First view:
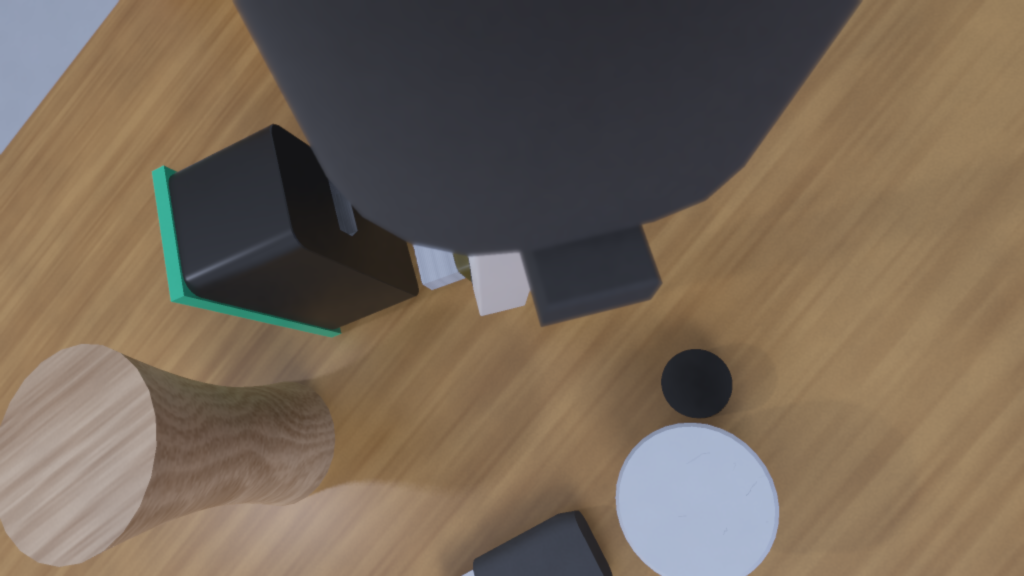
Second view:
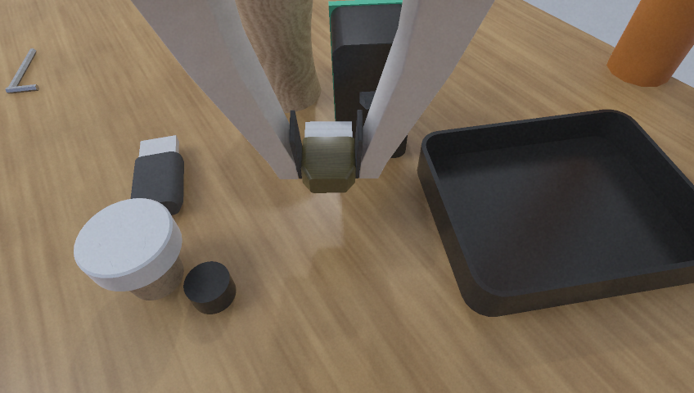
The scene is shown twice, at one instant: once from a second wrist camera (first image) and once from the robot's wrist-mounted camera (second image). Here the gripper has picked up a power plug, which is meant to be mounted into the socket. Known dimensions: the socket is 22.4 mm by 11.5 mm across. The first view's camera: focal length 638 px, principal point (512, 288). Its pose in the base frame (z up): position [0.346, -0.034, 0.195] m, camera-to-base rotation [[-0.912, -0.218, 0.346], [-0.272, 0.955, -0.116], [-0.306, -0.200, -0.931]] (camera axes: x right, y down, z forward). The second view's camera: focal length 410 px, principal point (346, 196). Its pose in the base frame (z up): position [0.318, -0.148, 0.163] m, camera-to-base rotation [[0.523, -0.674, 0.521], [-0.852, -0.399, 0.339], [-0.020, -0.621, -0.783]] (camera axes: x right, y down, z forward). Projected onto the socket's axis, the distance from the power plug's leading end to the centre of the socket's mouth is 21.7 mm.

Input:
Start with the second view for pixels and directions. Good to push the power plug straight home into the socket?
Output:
Not yet. Swing the power plug's rear end 3° nearer to the camera, pivoting on its leading end. Move the power plug 28 mm to the right and 3 mm further from the camera. Then push it straight in.
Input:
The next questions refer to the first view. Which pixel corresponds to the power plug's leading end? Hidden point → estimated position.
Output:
(421, 255)
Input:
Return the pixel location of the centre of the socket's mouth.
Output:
(342, 204)
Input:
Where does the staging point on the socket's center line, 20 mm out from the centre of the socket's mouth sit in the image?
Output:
(396, 179)
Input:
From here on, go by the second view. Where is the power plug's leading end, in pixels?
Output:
(328, 129)
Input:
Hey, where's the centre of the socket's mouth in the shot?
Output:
(380, 99)
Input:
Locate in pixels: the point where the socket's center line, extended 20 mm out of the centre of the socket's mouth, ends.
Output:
(384, 125)
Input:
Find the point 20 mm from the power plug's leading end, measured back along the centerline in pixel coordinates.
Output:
(328, 160)
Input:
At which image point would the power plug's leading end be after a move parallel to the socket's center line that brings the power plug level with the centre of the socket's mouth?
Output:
(328, 101)
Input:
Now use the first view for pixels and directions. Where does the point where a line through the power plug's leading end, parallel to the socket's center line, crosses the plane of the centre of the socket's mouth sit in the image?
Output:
(360, 281)
